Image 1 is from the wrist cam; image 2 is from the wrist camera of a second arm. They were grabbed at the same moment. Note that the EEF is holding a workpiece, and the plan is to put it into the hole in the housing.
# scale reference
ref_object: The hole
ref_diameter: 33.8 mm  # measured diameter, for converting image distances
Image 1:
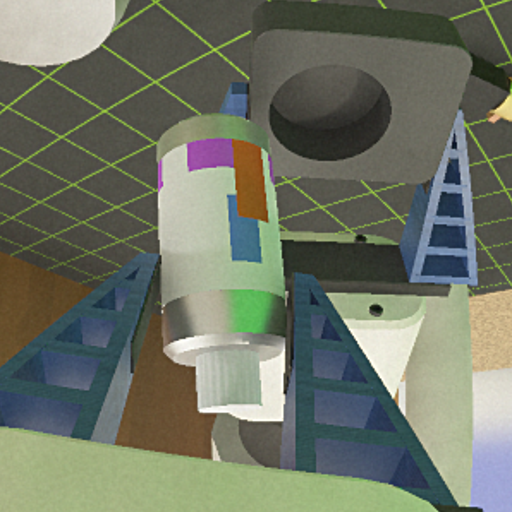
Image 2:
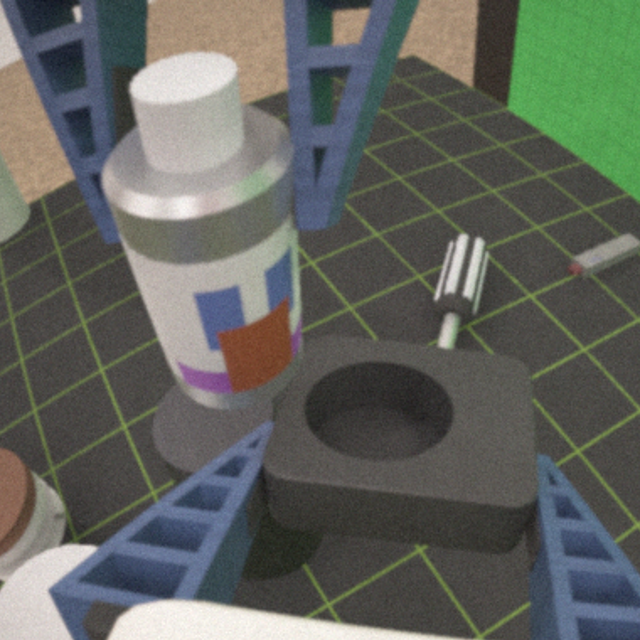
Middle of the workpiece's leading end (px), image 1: [213, 140]
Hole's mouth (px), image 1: [330, 115]
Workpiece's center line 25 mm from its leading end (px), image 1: [218, 227]
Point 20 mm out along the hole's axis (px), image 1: [338, 163]
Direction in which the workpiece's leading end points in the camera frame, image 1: [-0.06, -0.97, 0.25]
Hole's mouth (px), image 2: [379, 406]
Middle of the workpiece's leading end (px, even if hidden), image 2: [237, 356]
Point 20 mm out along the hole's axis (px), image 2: [382, 333]
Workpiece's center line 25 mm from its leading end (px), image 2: [221, 282]
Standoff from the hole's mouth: 0.011 m
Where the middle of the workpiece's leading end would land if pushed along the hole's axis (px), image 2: [243, 395]
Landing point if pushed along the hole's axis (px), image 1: [214, 113]

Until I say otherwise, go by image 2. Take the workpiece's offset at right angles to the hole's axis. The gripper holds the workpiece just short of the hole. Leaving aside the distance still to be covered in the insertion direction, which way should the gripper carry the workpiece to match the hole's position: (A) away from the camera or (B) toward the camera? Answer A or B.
B

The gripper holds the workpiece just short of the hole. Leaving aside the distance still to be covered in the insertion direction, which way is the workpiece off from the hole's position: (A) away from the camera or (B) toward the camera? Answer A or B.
A

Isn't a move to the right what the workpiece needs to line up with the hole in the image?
Yes

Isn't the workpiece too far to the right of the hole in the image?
No

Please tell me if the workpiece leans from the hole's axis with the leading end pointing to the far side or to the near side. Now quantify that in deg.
Far side, 19°

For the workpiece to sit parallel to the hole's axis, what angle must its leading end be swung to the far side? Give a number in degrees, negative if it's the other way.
-19

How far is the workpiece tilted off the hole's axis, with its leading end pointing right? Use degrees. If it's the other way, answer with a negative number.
0

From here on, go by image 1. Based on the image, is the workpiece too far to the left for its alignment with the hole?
Yes

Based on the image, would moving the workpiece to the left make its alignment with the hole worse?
Yes
